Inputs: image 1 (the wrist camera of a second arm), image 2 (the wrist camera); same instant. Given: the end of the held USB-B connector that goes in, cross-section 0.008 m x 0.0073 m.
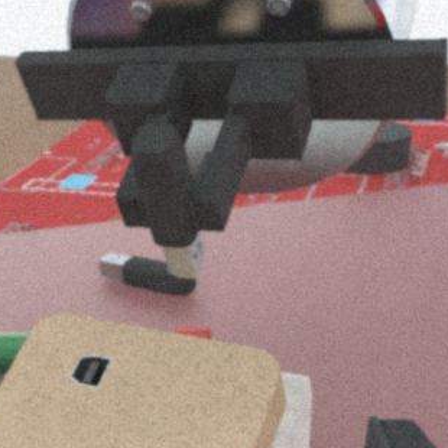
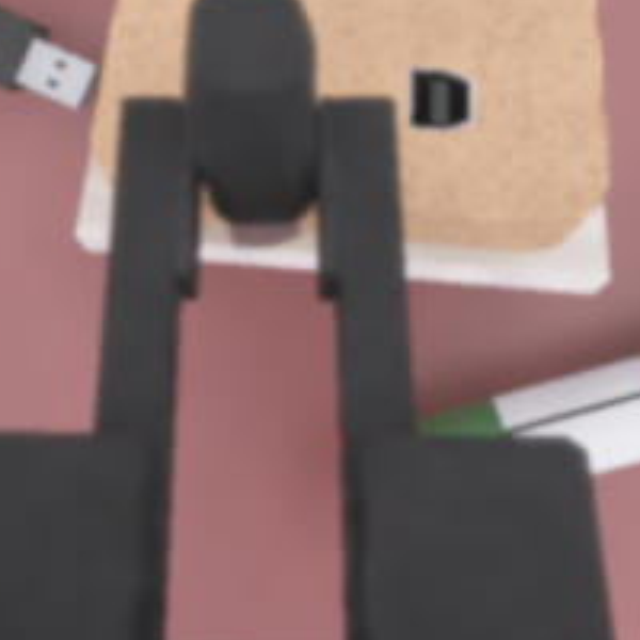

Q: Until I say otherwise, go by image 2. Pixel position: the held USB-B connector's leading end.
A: [267, 212]
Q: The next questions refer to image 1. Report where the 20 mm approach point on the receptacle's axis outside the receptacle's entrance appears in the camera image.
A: [67, 320]
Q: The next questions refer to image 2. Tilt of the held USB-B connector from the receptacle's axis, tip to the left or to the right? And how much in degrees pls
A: Right, 1°
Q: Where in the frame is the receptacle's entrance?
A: [440, 99]
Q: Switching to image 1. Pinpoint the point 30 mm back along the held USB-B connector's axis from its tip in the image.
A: [162, 173]
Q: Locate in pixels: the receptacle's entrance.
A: [90, 370]
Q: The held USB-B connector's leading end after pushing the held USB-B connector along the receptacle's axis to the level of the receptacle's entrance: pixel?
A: [199, 311]
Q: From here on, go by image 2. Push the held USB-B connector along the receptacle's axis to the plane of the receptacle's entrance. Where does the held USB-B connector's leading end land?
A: [270, 256]
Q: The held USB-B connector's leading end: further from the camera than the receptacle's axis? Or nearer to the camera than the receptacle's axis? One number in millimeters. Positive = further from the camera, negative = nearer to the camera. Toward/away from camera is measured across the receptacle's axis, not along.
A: -26.1
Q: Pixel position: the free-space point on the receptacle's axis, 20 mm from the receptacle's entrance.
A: [464, 27]
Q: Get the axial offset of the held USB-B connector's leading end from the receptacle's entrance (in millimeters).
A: 17.6 mm
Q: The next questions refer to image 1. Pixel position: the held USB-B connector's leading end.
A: [186, 265]
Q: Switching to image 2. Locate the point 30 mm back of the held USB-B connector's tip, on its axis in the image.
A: [252, 94]
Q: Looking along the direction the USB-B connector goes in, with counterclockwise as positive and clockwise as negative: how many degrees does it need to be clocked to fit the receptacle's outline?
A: -5°
